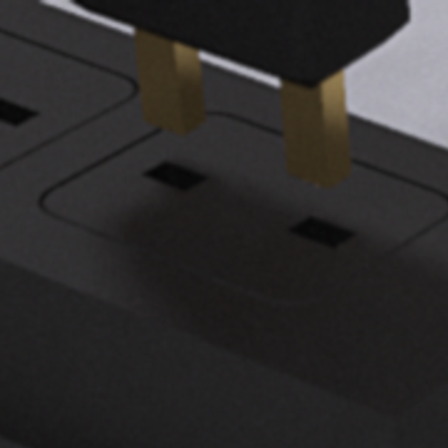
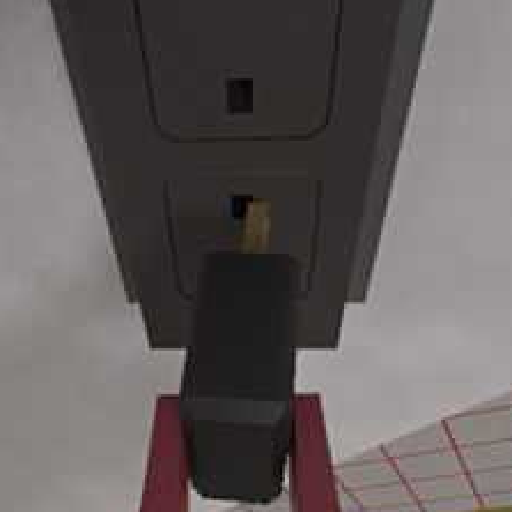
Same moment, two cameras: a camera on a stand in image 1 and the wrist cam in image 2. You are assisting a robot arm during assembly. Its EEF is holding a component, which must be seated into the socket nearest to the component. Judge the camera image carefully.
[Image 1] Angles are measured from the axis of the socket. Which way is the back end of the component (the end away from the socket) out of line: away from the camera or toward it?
Toward it
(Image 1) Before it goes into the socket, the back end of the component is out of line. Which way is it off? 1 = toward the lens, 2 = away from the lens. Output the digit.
1
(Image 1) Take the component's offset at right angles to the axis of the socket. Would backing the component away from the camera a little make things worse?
Yes
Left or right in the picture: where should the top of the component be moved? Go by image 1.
Right
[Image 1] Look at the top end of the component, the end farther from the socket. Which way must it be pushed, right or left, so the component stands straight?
Right
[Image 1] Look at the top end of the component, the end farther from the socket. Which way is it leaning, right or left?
Left
